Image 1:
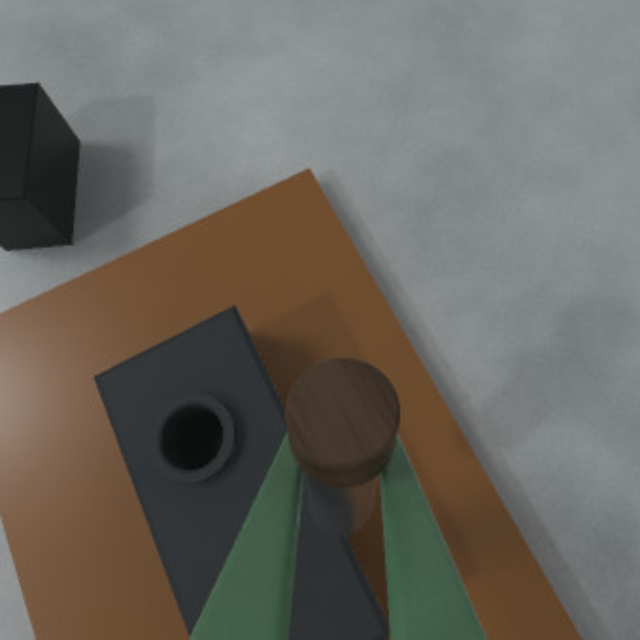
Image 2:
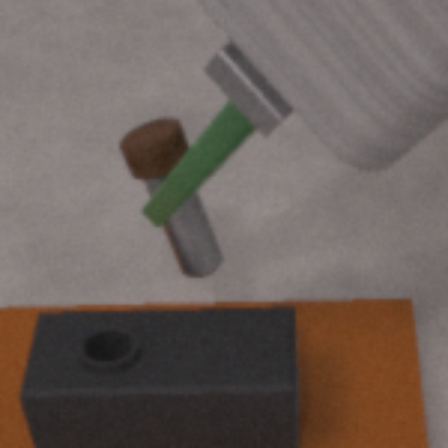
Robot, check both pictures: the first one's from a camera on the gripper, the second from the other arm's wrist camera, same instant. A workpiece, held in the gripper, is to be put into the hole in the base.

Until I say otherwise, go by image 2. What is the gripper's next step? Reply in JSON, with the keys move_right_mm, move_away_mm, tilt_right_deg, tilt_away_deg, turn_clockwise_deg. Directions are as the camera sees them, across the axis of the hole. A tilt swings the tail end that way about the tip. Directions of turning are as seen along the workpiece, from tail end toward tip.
{"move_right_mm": -28.8, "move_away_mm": -16.2, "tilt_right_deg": 14, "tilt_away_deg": -11, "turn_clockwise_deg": 0}
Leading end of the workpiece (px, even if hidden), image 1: [341, 502]
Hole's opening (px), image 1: [191, 436]
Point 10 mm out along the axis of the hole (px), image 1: [181, 432]
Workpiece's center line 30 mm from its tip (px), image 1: [342, 435]
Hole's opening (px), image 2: [108, 344]
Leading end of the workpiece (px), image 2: [204, 267]
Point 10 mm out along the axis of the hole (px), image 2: [101, 315]
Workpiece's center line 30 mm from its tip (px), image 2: [163, 167]
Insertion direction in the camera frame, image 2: [0.02, 0.65, 0.76]
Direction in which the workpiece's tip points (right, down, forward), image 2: [0.29, 0.72, 0.63]
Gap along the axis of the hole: 8.1 mm
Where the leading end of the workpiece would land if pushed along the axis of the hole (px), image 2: [206, 291]
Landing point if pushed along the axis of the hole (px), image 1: [341, 502]

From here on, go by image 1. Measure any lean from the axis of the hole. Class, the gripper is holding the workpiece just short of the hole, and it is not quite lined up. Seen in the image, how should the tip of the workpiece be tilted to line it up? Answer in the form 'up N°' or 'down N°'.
up 18°

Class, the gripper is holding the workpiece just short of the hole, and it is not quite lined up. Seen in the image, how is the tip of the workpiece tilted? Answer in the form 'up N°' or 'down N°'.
down 18°
